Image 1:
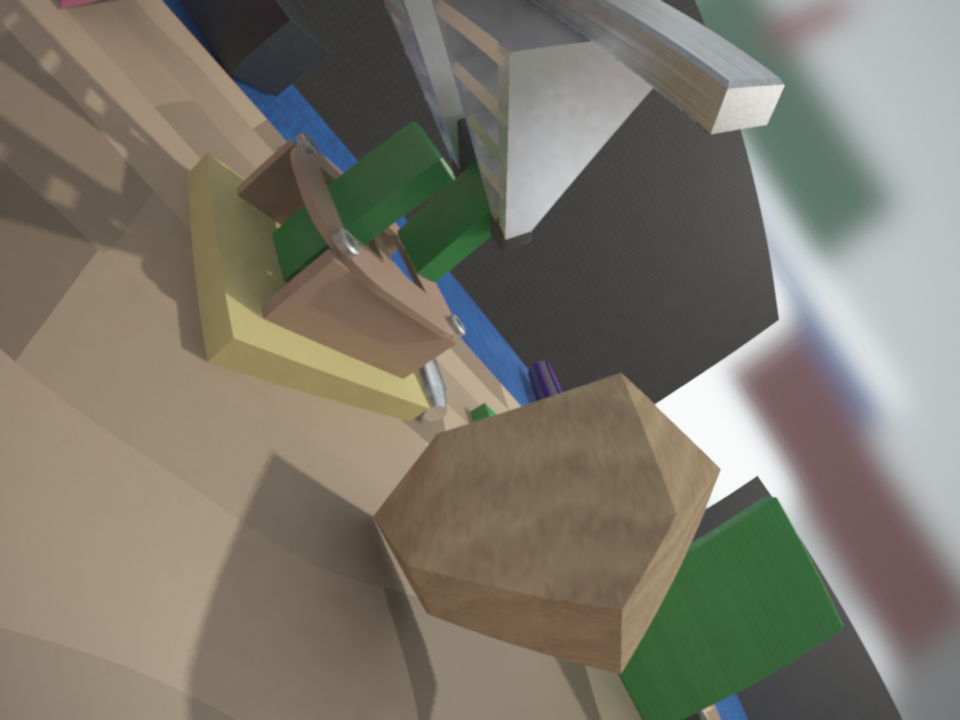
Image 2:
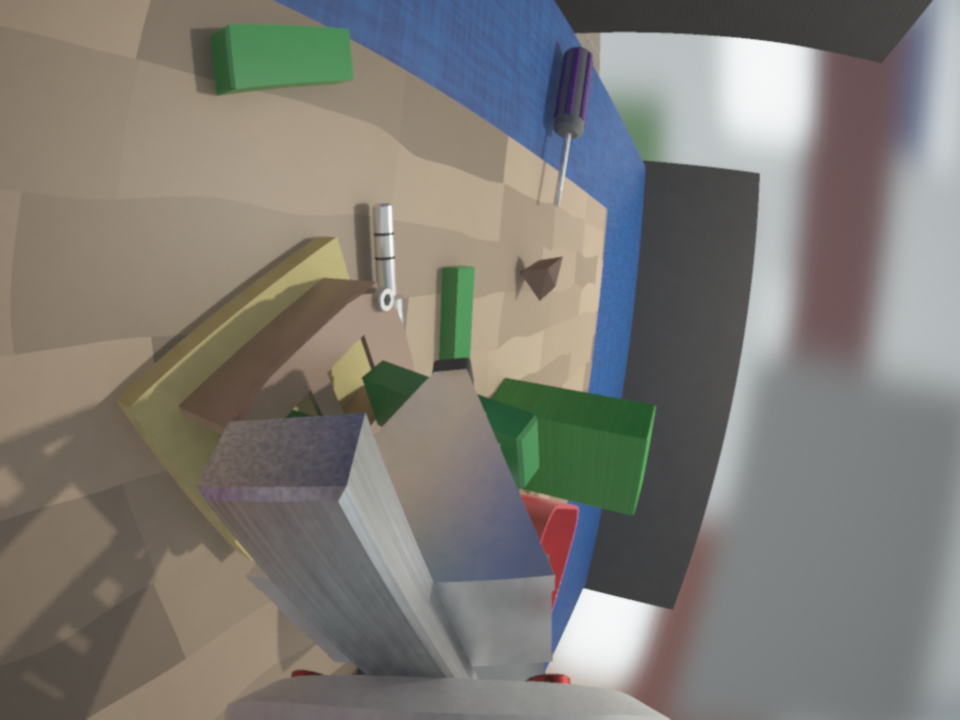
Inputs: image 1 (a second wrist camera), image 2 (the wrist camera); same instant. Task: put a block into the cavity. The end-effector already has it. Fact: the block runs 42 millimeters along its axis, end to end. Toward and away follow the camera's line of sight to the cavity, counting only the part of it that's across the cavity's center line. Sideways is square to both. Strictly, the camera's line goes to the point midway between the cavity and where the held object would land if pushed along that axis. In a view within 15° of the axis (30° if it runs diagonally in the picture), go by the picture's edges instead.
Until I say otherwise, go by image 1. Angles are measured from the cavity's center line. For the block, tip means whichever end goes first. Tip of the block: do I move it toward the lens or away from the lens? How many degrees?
Toward the lens, 7.4°

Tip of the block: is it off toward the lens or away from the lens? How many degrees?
Away from the lens, 7.4°

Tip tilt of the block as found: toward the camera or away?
As found, the tip is tilted 7.4° away from the camera.

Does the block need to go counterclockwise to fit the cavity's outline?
Yes

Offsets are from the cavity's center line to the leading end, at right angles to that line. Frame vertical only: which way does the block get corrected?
Toward the top

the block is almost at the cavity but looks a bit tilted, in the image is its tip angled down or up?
its tip is angled down.
